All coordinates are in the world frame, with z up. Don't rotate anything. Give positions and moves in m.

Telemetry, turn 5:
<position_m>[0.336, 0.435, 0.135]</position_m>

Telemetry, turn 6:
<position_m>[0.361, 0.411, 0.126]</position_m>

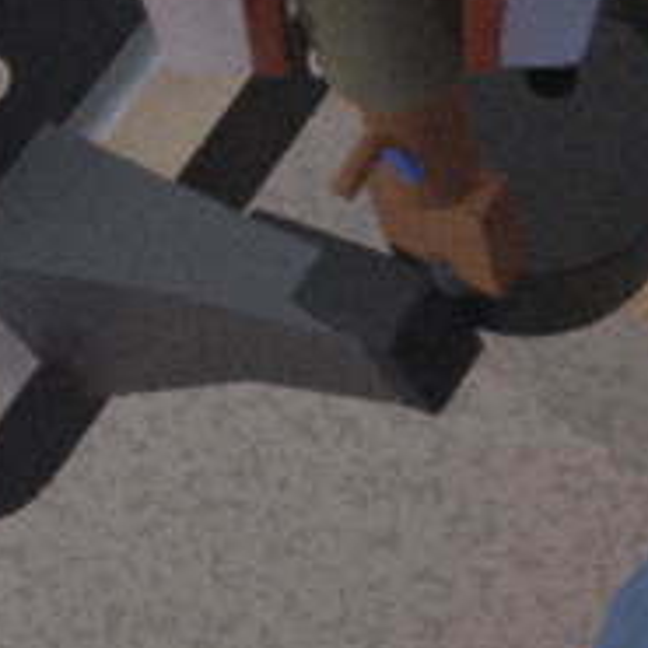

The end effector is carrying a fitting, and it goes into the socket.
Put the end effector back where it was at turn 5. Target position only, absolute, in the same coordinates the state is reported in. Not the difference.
[0.336, 0.435, 0.135]
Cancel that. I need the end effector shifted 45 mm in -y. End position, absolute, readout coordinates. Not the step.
[0.361, 0.366, 0.126]
